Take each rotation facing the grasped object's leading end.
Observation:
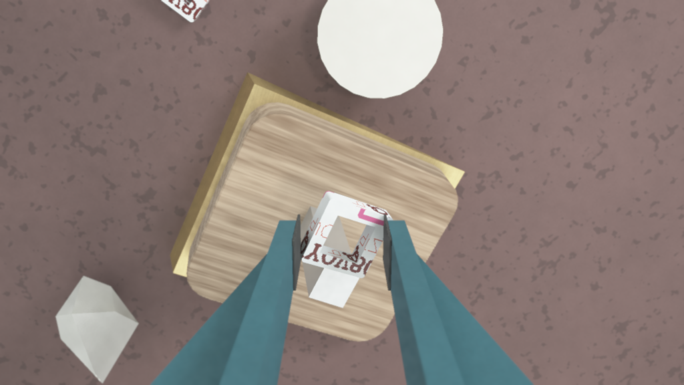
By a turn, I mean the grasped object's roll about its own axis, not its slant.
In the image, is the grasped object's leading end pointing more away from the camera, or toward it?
Away

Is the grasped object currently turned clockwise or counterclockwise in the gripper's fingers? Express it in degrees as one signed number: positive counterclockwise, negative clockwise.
25.7
